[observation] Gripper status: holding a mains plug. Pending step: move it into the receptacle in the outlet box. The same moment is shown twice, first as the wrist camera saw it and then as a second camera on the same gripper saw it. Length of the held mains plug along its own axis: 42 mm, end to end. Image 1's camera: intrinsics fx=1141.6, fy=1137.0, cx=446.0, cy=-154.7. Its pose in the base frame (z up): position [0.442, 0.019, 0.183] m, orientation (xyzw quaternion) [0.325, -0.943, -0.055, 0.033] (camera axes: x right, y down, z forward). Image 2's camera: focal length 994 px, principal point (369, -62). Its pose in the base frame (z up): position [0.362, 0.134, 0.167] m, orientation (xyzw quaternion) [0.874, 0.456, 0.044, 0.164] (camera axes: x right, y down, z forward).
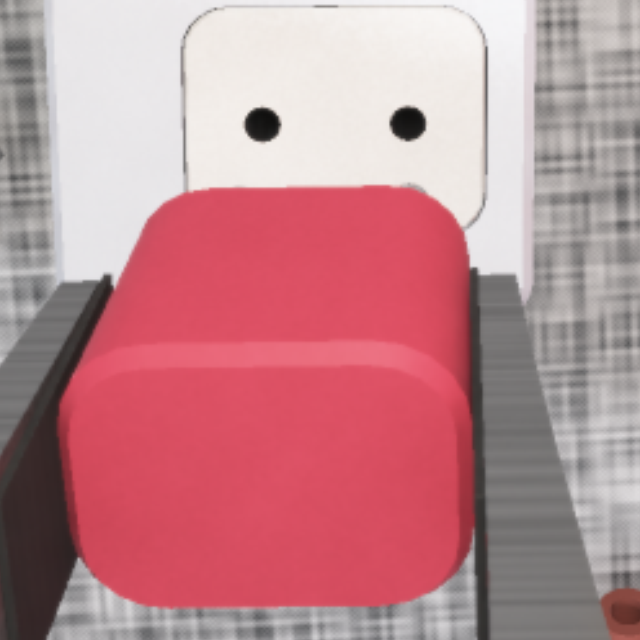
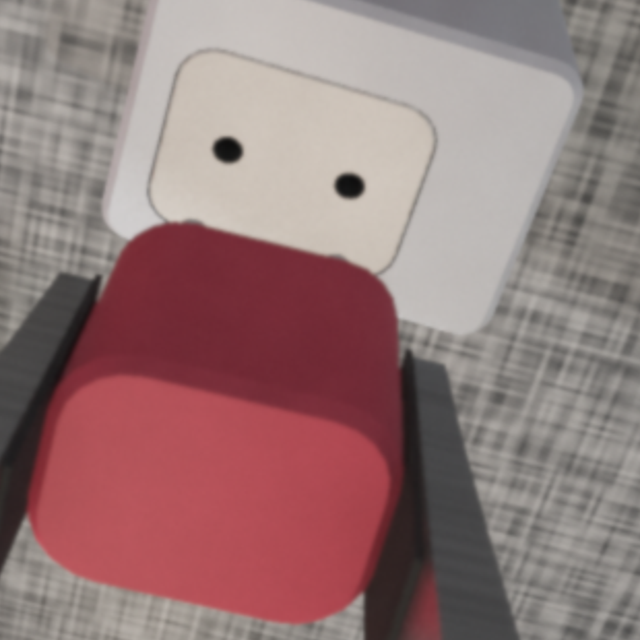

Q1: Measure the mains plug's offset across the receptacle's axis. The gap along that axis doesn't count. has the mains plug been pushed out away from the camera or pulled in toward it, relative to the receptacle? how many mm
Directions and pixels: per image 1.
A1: pushed out away from the camera, 1 mm
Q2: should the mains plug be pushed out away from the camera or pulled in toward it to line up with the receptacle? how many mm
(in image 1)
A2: pulled in toward the camera, 1 mm
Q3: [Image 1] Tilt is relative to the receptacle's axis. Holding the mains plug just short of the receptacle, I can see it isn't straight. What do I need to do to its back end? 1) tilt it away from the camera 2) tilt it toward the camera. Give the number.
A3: 2
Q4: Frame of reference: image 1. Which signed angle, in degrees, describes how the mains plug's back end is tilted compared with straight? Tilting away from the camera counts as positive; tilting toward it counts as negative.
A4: +7°
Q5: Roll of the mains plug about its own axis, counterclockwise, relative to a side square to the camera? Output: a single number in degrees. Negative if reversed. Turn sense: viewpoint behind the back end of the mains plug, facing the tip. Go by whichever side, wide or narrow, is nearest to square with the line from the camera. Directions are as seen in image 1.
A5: +13
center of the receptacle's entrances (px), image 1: (335, 124)
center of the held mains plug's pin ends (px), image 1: (325, 199)
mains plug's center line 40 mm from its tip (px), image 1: (269, 471)
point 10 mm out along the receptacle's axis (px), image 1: (329, 154)
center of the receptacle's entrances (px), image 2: (288, 168)
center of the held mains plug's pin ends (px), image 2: (264, 249)
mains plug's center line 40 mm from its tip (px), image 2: (215, 487)
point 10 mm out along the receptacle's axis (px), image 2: (278, 207)
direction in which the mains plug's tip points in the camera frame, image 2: [0.01, -0.23, 0.97]
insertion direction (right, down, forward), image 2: [0.07, -0.33, 0.94]
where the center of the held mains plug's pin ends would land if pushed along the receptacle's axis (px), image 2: (288, 162)
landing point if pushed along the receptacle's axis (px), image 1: (338, 130)
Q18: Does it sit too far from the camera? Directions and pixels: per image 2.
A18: No.
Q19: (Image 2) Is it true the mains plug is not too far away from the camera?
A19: Yes
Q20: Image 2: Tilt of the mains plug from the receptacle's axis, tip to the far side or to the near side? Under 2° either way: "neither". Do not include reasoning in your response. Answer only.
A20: far side
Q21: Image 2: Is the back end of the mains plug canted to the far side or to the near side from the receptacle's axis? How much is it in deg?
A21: near side, 6°
